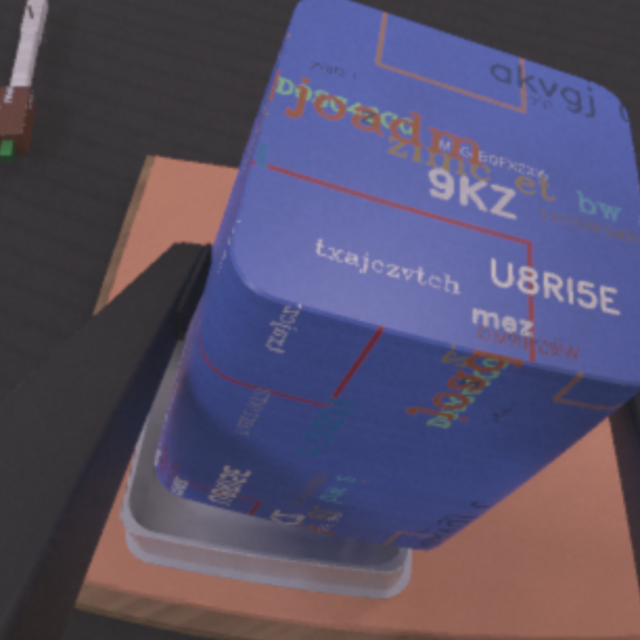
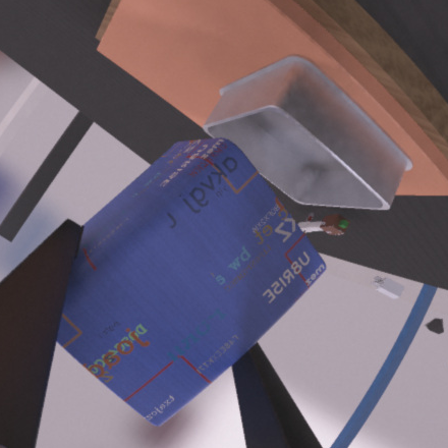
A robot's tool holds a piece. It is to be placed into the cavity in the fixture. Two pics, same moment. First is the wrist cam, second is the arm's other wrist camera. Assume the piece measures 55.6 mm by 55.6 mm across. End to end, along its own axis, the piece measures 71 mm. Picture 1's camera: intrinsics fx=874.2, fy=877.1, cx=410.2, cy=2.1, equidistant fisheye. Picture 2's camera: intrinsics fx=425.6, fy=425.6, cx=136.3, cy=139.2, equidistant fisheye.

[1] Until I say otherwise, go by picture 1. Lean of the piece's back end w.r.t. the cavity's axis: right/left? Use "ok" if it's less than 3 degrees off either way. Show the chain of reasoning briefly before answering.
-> Leading end at (321, 396)
50 mm back along its center line: (413, 256)
If it were straight, that would be at (327, 257)
The difference has a component of 86.7 px right
At about 6.78 px/mm, that's 86.7 / 6.78 = 12.8 mm
Its back end leans asin(12.8 / 50) = 15° that way, so its leading end points left
=> right

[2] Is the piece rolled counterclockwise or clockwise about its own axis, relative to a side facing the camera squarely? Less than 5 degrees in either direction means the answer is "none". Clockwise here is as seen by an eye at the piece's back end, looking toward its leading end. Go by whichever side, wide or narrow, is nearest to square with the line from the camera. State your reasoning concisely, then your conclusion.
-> Across its leading end, its midline runs from (181, 356) to (456, 426)
Square to the camera, that would run from (202, 315) to (444, 471)
So it's rolled about 22° counterclockwise
=> counterclockwise

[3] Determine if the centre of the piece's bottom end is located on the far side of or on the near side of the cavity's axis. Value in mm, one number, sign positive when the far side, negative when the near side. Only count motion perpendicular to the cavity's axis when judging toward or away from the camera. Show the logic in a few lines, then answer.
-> Picture 1: leading end at (321, 396), cavity at (279, 427)
Picture 2: leading end at (246, 200), cavity at (290, 165)
Let g be the gap along the axis, d the offset away from picture 1's camera, and s the offset to the right in picture 1
s ≈ 8.5 mm
In picture 1 it looks 5.8 mm out along the axis: 0.37 g + 0.93 d - 0.06 s = 5.8
In picture 2 it looks 17.8 mm out along the axis: 0.94 g + 0.31 d - 0.11 s = 17.8
Solving: g = 20.4 mm, d = -1.3 mm
=> -1.3

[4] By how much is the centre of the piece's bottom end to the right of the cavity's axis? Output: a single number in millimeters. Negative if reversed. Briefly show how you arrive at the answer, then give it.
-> Leading end at (321, 396), cavity at (279, 427)
Gap along the axis ≈ 20.4 mm
Pushed straight in, it lands at (320, 433)
Its miss has a component of 40.4 px right
Scale that way ≈ 4.74 px/mm
Offset = 40.4 / 4.74 = 8.5 mm
=> 8.5
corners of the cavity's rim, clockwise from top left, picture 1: (179, 297), (421, 331), (402, 569), (122, 525)
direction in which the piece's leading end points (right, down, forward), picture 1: [-0.35, 0.74, 0.57]
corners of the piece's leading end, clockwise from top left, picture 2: (173, 141), (231, 135), (333, 273), (254, 241)
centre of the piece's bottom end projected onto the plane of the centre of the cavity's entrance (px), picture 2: (273, 152)
